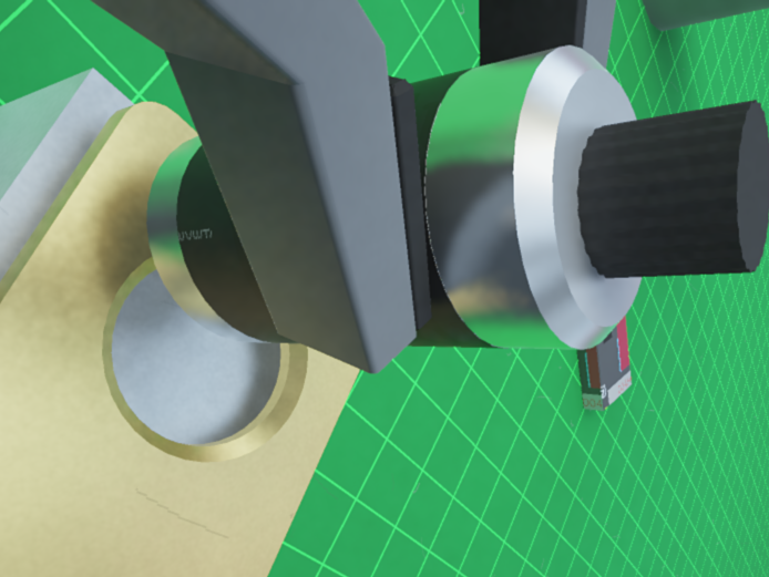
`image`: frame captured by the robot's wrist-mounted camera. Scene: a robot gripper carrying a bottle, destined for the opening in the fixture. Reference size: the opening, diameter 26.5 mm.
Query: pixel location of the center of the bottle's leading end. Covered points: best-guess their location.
(235, 242)
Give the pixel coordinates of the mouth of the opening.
(219, 354)
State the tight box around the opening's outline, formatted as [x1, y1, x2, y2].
[120, 257, 296, 448]
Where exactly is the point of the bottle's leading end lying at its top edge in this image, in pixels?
(228, 155)
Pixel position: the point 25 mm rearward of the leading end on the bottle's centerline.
(387, 226)
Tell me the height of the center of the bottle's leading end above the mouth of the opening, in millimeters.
10 mm
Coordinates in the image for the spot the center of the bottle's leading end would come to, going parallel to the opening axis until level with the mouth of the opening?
(193, 245)
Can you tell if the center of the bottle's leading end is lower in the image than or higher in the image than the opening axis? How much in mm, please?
higher, 15 mm
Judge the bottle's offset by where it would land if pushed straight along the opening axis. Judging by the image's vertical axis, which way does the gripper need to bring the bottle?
Down
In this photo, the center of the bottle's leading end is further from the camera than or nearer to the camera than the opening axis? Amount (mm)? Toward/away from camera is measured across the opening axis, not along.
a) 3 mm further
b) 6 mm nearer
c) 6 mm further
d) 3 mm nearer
d
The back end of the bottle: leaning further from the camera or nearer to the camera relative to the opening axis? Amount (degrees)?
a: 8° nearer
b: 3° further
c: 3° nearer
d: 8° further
b
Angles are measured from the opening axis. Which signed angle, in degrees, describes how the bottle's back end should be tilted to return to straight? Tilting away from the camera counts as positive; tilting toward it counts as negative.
-3°
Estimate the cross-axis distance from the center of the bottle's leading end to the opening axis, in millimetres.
15 mm
